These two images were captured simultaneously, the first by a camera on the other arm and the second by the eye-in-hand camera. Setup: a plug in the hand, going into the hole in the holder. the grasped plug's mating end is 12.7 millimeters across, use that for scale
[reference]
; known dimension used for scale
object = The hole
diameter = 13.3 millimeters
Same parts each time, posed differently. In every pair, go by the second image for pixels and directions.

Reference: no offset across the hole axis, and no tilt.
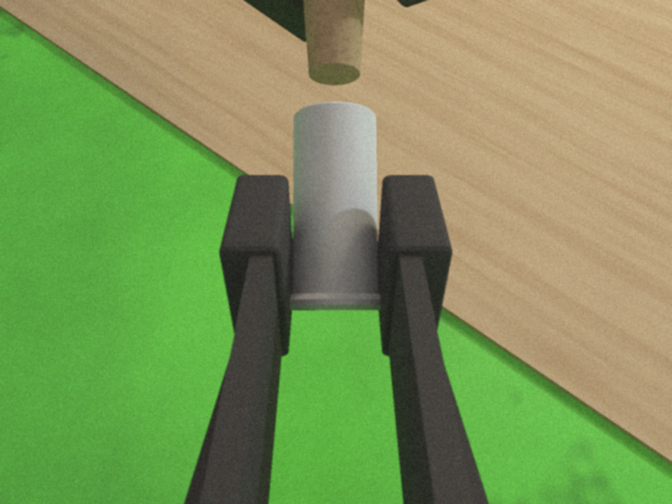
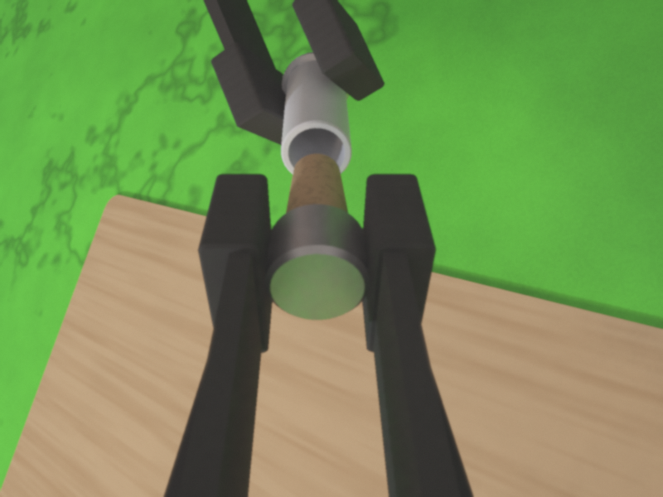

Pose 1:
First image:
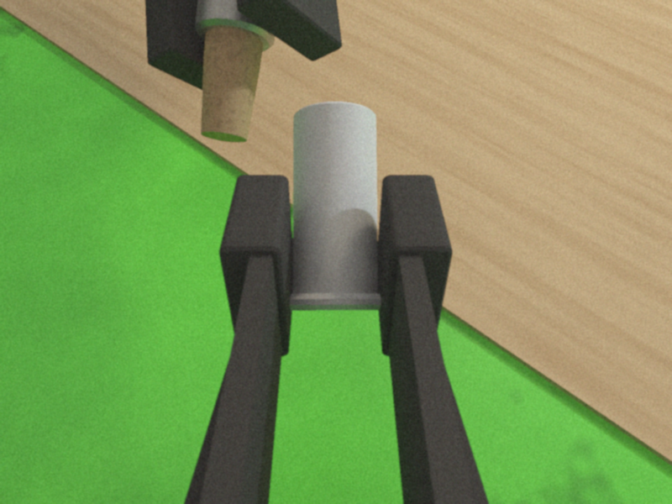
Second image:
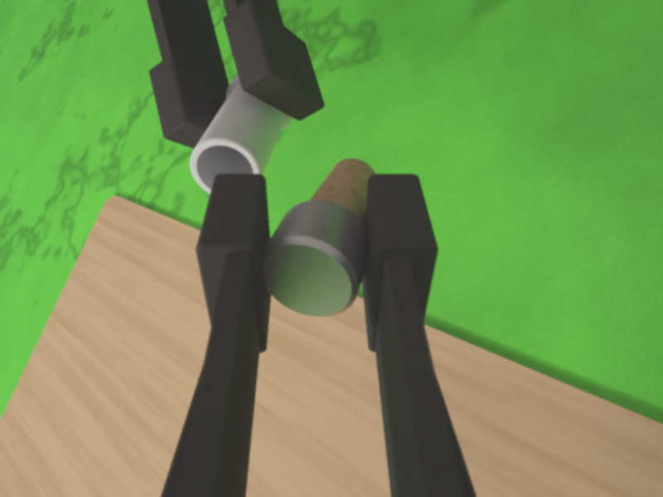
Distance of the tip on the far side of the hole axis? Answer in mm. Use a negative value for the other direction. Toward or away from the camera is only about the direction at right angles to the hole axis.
-10.1
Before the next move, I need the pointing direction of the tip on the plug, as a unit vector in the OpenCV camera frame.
[0.27, -0.59, 0.76]

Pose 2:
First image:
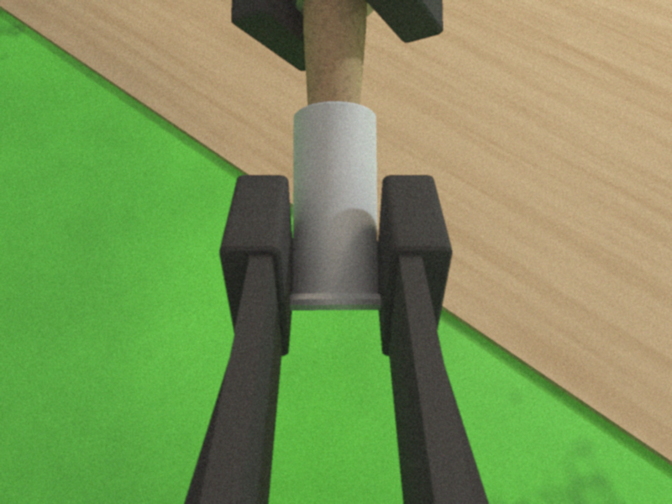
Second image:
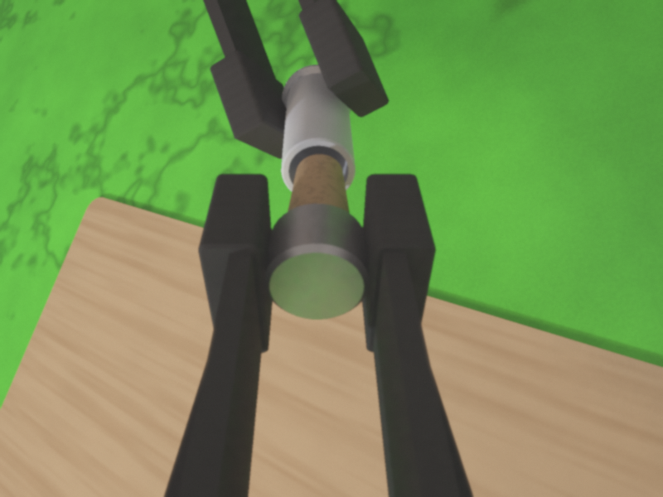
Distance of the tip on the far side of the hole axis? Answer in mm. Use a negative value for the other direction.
0.1
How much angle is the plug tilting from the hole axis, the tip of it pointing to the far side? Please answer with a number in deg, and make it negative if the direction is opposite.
0
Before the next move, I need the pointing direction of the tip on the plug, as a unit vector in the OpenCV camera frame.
[0.00, -0.64, 0.77]

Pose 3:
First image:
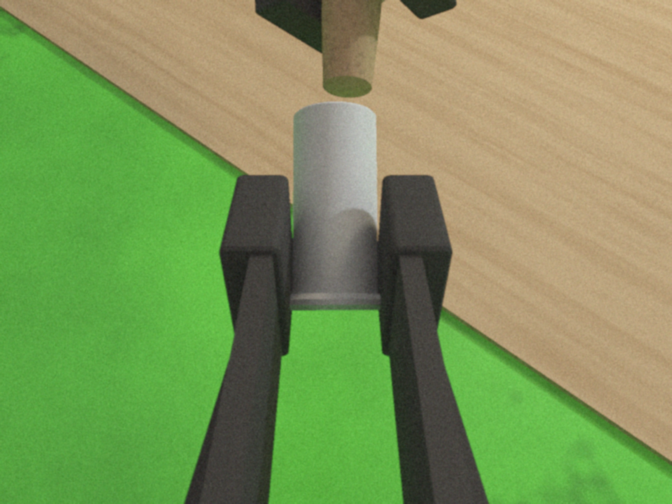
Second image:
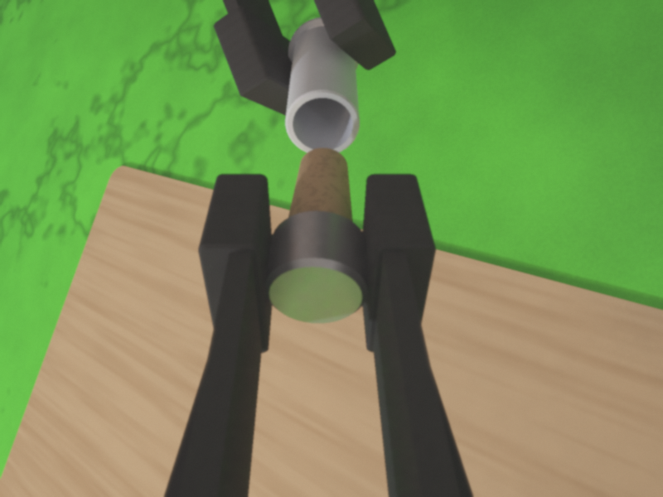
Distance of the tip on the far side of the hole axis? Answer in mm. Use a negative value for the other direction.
5.5
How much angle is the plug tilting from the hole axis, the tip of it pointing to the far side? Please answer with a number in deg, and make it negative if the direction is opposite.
-4
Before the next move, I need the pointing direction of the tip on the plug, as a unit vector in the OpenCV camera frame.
[0.03, -0.73, 0.68]

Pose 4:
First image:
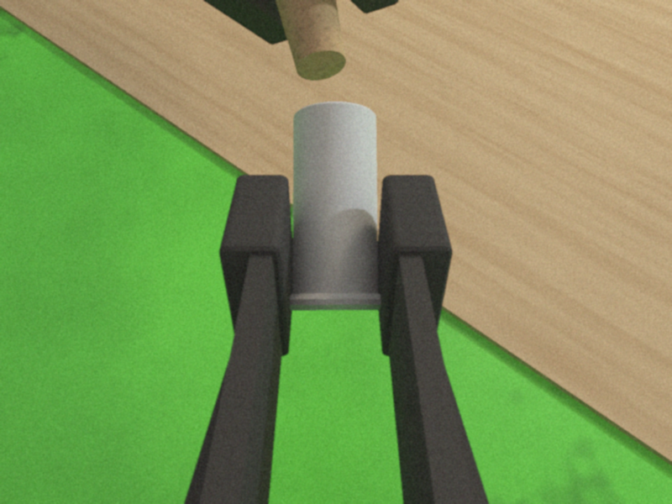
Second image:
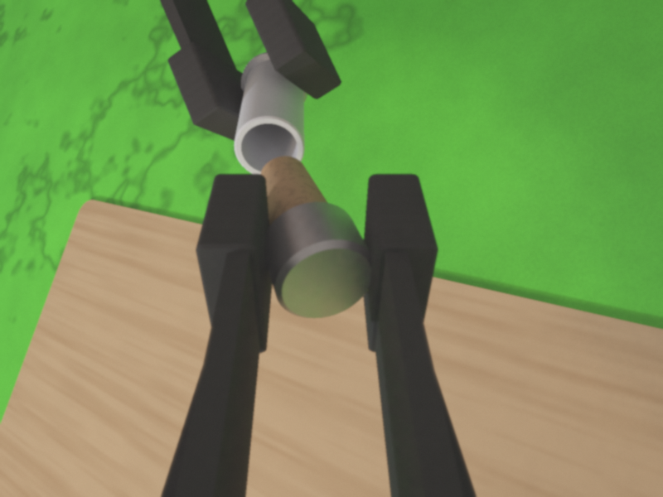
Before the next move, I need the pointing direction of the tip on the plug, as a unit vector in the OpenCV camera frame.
[-0.28, -0.62, 0.74]
